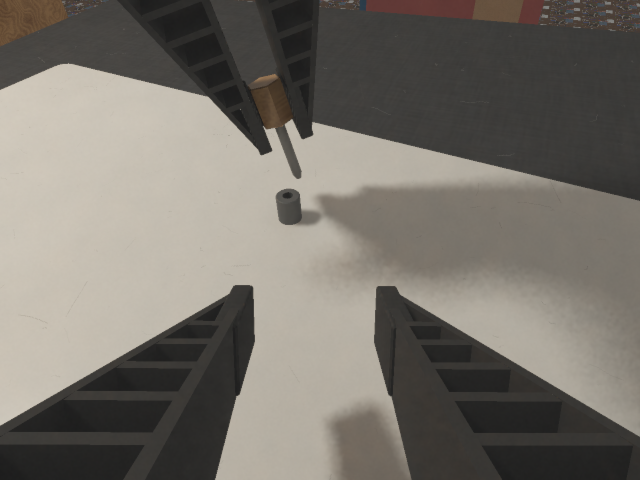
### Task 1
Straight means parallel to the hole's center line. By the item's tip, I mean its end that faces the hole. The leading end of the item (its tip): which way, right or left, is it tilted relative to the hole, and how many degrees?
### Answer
Right, 13°
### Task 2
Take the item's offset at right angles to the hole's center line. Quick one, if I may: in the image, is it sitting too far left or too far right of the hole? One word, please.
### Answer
right
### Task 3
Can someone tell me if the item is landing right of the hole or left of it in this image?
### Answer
It's landing right of it.
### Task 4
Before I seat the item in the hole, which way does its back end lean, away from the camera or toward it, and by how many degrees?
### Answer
Away from the camera, by 6 degrees.
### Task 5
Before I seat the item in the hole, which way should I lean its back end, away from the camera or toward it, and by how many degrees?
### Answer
Toward the camera, by 6 degrees.
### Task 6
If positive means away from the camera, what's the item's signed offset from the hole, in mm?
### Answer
+7 mm
